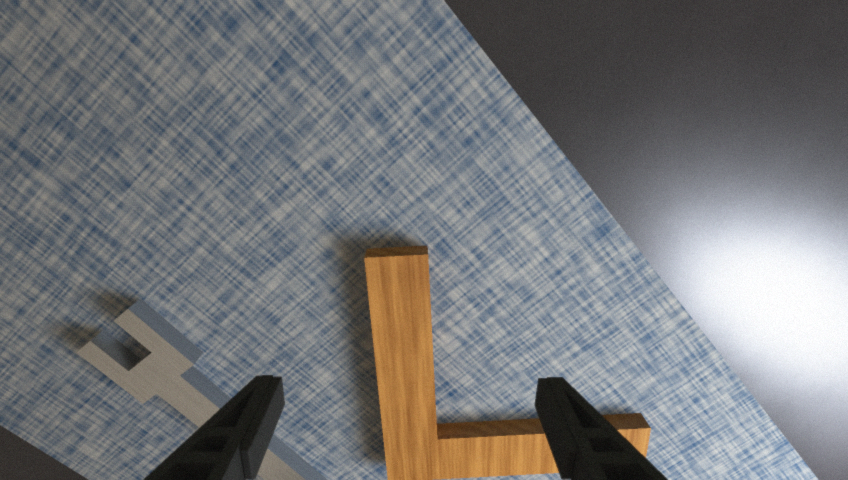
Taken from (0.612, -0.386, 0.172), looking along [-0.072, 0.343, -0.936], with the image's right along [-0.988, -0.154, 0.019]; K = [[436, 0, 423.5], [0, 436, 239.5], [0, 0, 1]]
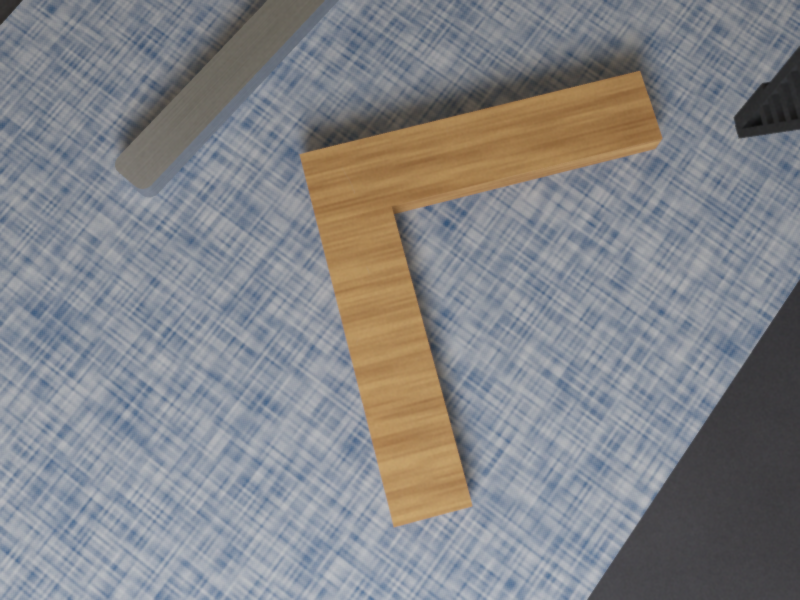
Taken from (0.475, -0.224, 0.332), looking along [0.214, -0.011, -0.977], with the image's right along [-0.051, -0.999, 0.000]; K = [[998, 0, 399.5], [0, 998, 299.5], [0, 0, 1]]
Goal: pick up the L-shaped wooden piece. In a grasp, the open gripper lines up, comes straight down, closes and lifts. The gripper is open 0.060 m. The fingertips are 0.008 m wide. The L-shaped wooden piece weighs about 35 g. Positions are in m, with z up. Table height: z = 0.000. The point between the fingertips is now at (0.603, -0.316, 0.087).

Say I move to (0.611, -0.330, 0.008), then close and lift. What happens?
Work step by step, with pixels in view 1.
Open fingertips: (322, 224) and (474, 226)
Their height above the table: 0.008 m
Way in: clear.
Between the pads: nothing. They close 0.007 m to the side of it.
Answer: The fingers miss it, and close on air.

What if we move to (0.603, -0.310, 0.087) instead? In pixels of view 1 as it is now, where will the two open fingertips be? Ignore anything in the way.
(283, 412) and (529, 412)

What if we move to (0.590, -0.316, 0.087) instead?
(340, 396) and (589, 397)
